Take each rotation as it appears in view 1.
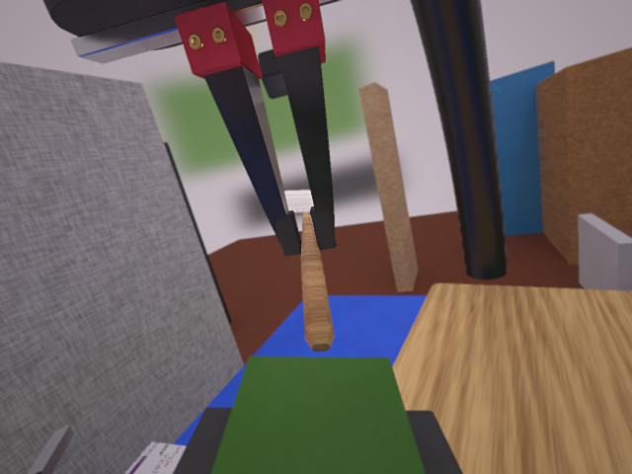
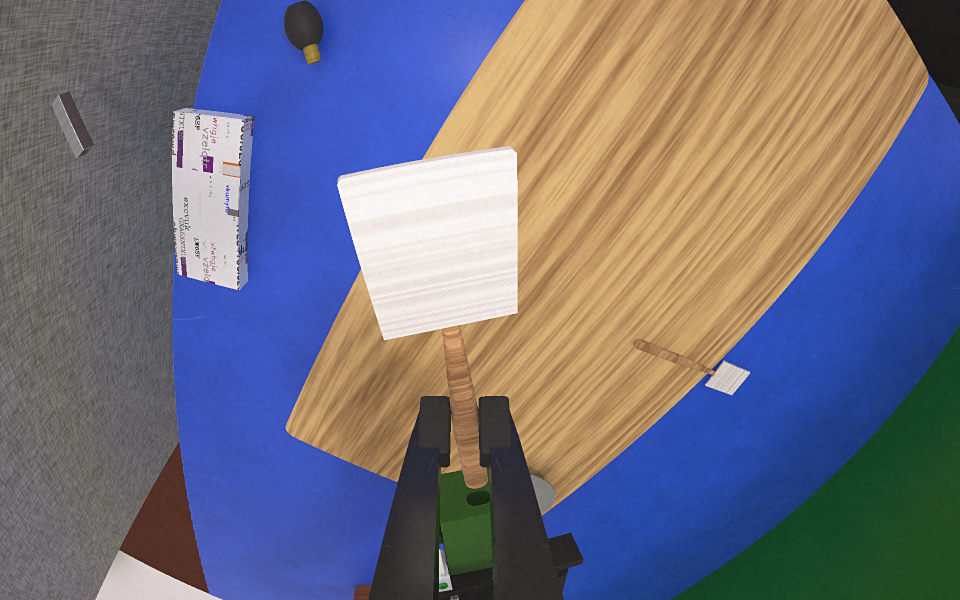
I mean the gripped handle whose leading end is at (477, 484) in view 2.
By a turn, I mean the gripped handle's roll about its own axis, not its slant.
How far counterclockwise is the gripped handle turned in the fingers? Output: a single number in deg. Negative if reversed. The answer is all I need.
-11.6
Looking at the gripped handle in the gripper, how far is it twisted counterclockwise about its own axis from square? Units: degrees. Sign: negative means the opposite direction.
-11.6
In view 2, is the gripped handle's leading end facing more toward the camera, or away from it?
Away
